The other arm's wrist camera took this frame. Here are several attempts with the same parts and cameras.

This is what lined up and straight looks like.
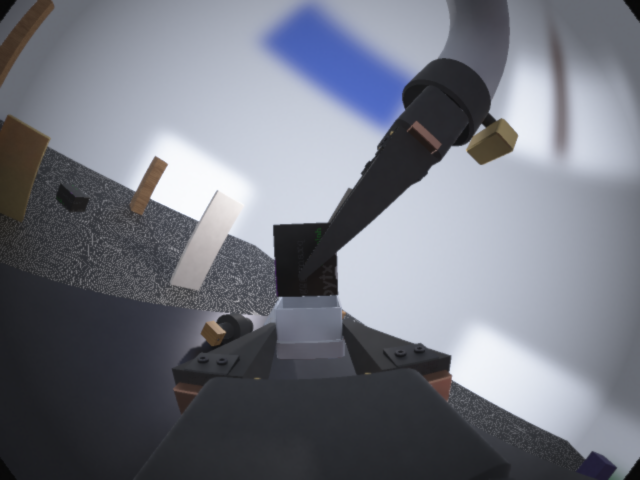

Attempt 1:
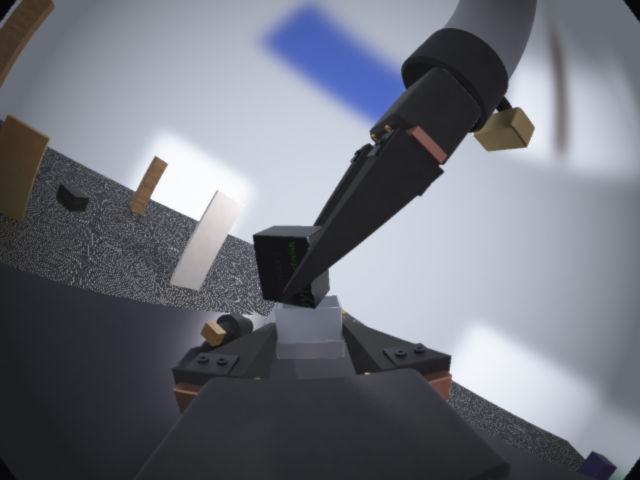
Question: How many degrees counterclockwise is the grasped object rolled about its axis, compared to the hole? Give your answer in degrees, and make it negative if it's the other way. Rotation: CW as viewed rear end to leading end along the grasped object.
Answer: -23.7

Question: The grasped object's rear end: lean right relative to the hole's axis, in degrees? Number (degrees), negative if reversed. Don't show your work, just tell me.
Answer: -3.0

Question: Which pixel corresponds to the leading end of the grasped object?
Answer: [296, 295]

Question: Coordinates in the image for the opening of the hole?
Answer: [308, 301]

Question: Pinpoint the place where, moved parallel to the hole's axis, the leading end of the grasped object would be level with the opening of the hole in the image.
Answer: [297, 302]

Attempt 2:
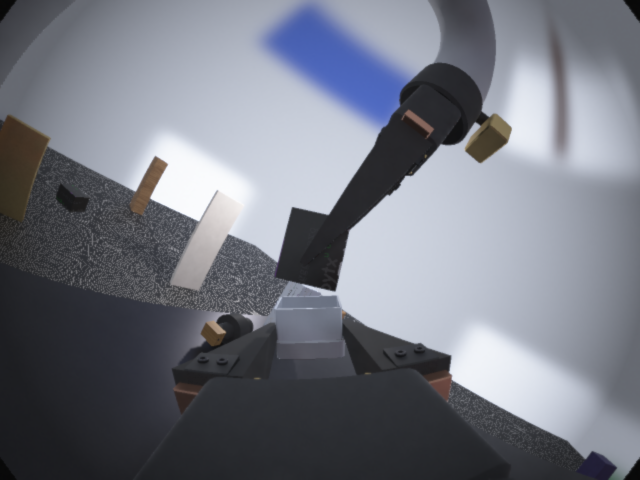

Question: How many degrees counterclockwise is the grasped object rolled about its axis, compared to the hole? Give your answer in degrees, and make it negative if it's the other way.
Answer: -2.3

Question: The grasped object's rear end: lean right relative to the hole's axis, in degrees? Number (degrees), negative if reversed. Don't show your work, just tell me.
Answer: 15.9

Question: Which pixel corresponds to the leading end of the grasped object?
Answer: [306, 283]

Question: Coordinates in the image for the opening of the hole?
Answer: [308, 301]

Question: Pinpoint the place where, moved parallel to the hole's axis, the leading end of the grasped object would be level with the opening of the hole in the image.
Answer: [307, 303]

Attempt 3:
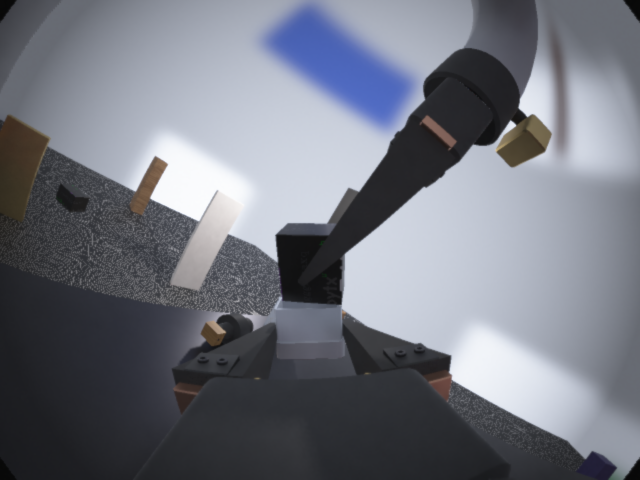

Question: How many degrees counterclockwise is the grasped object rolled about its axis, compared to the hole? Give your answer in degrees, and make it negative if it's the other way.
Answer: -10.1

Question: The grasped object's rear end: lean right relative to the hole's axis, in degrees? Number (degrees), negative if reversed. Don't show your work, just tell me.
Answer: -0.4

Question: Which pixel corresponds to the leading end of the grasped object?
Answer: [314, 293]

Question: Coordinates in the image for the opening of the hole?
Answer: [308, 301]

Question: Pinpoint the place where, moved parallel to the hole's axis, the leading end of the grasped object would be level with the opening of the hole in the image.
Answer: [315, 301]

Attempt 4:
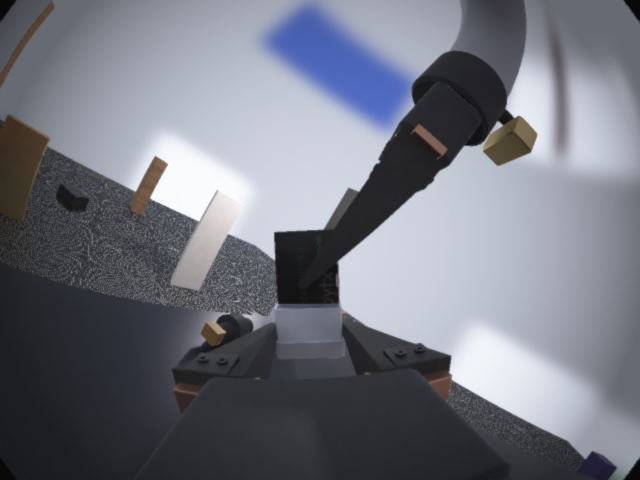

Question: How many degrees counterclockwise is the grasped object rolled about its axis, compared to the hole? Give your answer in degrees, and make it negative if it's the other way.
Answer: -6.2

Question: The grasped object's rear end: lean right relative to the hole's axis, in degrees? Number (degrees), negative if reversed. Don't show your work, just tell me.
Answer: 0.0

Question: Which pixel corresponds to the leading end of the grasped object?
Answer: [310, 299]

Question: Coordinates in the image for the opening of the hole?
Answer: [308, 301]

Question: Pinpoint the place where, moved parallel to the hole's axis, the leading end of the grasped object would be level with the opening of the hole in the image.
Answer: [310, 302]
